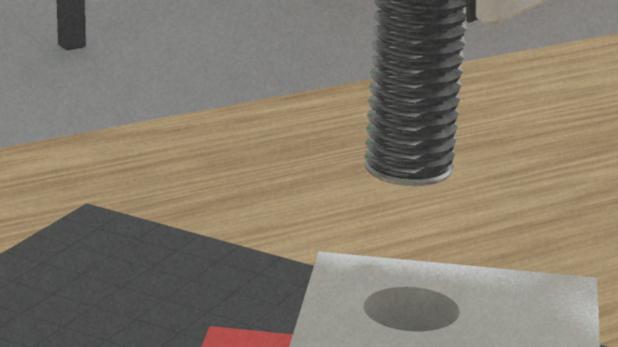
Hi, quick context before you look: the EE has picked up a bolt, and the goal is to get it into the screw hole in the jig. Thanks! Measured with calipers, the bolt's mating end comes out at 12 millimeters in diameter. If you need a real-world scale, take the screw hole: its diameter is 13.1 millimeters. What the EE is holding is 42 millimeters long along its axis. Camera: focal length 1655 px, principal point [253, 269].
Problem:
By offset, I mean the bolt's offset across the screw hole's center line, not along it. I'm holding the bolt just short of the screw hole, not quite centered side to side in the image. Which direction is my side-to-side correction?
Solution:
Rightward.
